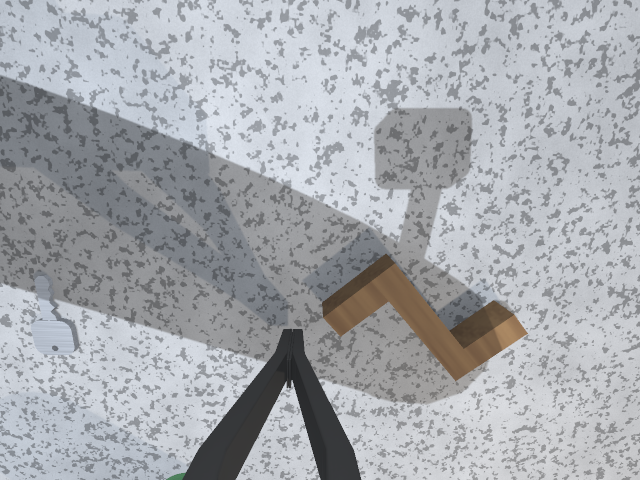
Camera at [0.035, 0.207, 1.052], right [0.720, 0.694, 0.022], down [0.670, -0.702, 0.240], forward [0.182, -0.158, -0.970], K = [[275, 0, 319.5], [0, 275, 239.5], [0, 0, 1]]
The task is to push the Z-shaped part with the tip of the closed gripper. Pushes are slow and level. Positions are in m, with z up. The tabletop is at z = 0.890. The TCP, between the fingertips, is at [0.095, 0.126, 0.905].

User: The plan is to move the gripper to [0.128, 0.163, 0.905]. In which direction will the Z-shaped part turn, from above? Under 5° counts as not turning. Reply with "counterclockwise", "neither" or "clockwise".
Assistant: neither

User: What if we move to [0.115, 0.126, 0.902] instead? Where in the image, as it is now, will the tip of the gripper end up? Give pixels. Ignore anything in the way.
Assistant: [316, 358]
